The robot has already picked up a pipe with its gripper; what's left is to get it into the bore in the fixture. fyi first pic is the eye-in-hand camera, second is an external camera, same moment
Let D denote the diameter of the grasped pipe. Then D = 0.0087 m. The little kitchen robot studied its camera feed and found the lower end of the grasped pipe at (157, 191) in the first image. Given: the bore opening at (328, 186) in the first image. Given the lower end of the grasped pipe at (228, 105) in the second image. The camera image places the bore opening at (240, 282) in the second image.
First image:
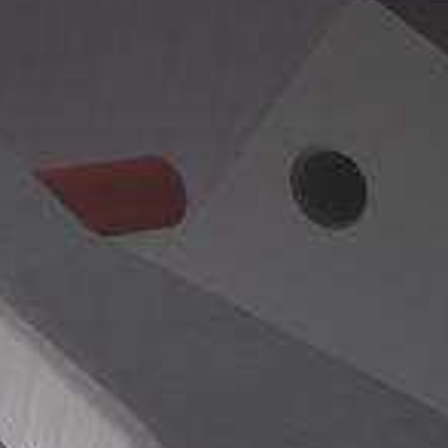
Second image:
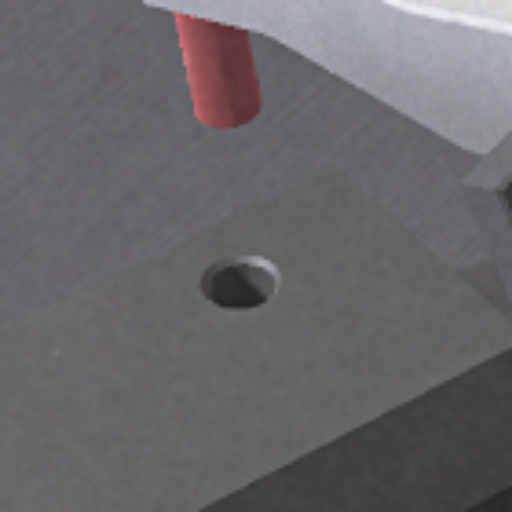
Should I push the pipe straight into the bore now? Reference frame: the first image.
No. Swing the pipe's rear end 4.3° up in the image and 2.9° towards the camera, pivoting on its tip. Shift the pipe 1.2 mm away from the camera. Then push it straight in.
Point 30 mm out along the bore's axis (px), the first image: (150, 193)
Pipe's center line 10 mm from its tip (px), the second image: (216, 47)
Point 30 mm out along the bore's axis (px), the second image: (219, 106)
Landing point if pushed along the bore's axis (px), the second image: (249, 281)
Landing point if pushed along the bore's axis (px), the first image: (336, 184)
